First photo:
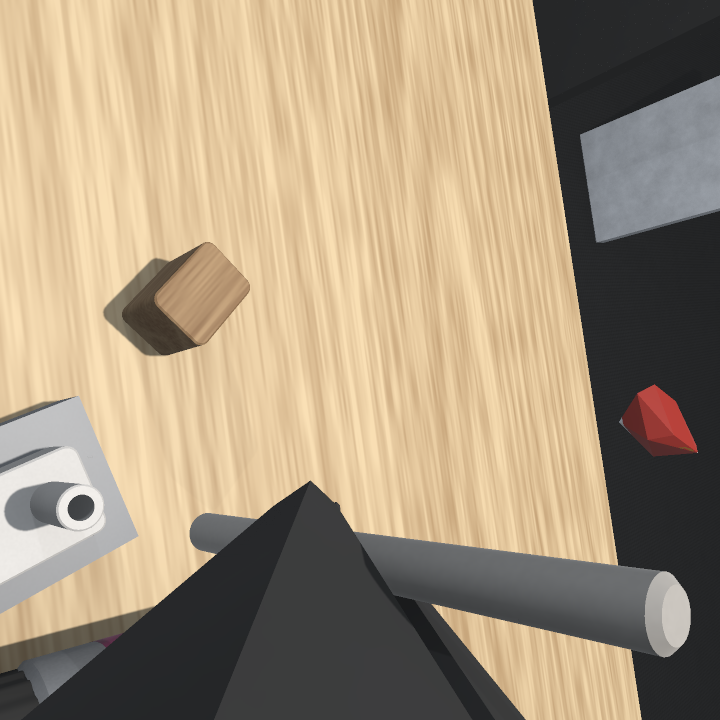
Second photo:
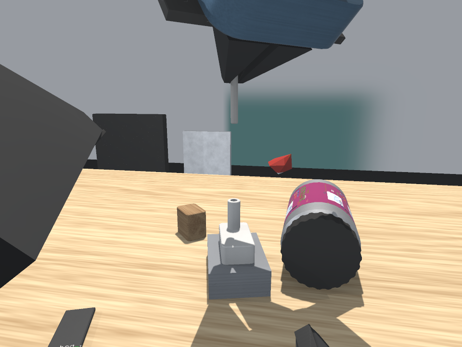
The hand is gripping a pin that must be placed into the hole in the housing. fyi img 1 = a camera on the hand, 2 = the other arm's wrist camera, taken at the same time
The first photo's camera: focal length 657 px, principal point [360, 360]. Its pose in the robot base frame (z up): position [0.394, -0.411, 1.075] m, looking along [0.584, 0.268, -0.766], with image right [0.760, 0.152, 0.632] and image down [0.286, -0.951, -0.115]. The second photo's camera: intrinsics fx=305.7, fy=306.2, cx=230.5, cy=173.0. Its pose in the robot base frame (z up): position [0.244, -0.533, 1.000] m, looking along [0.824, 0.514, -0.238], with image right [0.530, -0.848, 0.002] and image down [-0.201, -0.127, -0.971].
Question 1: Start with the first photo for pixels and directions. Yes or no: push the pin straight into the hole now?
Yes. It's lined up and straight, so push it straight in.
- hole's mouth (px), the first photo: [81, 507]
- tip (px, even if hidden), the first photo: [204, 531]
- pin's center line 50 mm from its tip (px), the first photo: [449, 575]
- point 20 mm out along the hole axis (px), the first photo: [112, 513]
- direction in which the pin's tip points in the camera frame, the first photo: [-0.63, 0.12, 0.77]
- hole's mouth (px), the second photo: [233, 200]
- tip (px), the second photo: [234, 123]
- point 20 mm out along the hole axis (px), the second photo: [234, 175]
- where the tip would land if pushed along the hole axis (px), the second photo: [234, 200]
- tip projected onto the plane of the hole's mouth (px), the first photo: [81, 508]
